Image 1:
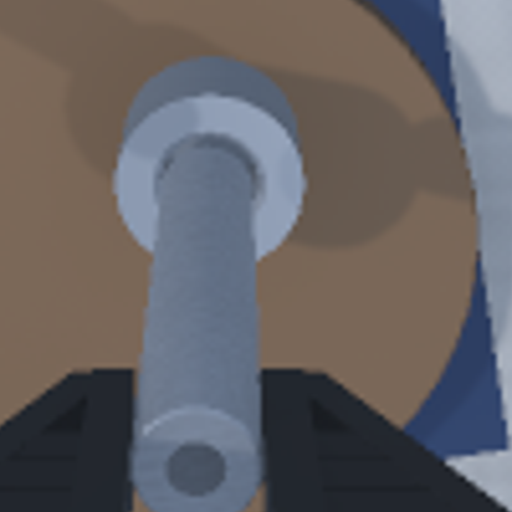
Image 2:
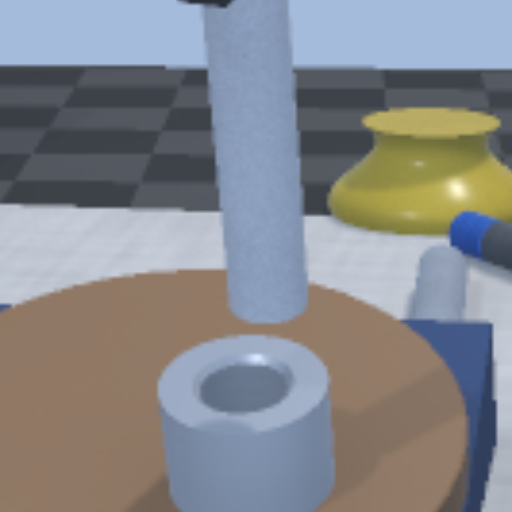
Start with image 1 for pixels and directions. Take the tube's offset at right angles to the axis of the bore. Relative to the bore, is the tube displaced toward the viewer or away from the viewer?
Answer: Toward the viewer
